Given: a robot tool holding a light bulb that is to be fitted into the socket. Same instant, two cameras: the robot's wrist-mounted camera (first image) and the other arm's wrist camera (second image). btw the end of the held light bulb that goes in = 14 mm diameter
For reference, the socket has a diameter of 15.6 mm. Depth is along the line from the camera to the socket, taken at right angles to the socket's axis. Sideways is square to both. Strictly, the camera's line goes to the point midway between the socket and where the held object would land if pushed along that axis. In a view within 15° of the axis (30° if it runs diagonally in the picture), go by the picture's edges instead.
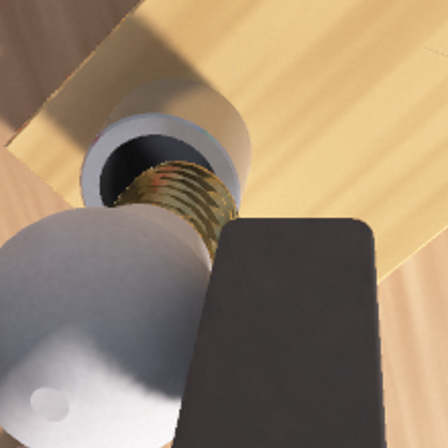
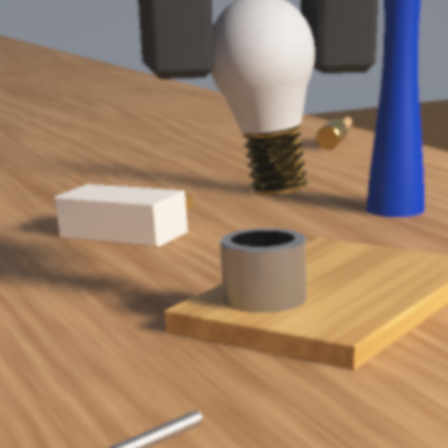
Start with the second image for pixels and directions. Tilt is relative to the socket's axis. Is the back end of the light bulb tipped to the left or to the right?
left
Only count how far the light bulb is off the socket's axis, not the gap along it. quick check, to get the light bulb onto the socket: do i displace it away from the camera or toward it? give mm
toward the camera, 3.0 mm
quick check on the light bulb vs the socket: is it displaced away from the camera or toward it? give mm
away from the camera, 3.0 mm
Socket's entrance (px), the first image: [159, 192]
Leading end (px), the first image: [183, 214]
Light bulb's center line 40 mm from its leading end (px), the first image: [54, 398]
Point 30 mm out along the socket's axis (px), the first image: [107, 308]
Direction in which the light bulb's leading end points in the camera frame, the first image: [0.17, -0.45, 0.88]
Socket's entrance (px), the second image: [262, 238]
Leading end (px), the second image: [279, 188]
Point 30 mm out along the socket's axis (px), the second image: [258, 104]
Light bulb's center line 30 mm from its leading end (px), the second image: [260, 50]
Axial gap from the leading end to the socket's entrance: 10.8 mm
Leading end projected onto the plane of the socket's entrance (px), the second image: [280, 234]
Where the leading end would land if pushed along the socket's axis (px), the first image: [196, 178]
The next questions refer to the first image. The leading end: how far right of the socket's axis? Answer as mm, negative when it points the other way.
3.7
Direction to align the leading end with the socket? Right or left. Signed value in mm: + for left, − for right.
3.7
